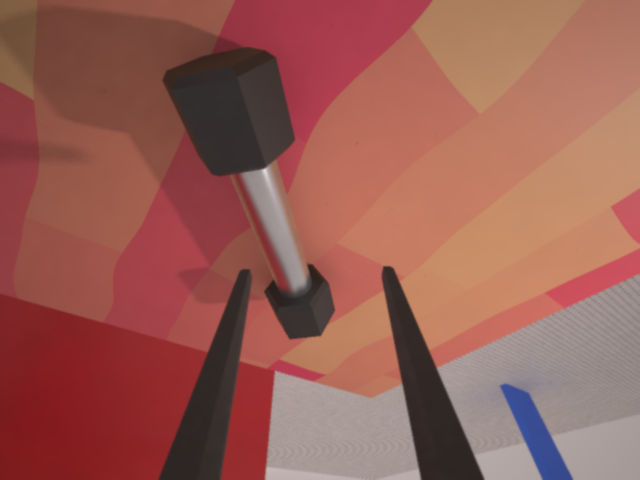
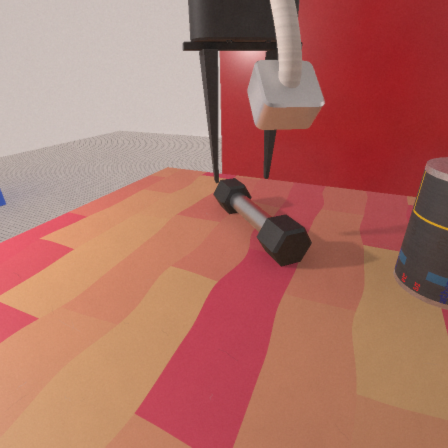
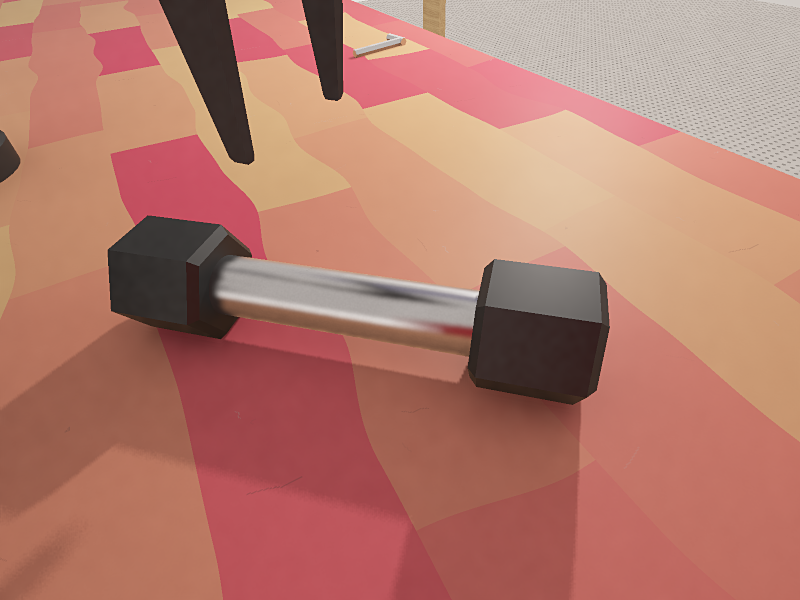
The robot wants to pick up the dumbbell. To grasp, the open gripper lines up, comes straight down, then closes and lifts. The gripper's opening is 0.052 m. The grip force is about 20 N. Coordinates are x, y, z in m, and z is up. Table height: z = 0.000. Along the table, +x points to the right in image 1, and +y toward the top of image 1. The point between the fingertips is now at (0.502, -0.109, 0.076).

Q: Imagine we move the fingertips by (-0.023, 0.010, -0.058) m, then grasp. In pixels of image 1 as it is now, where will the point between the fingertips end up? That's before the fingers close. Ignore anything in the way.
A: (270, 175)

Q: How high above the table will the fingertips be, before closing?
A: 0.018 m

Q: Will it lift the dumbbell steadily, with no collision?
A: No.

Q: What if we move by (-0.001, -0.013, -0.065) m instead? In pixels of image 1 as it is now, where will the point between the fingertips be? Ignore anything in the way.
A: (313, 203)

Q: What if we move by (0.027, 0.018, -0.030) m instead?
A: (377, 191)
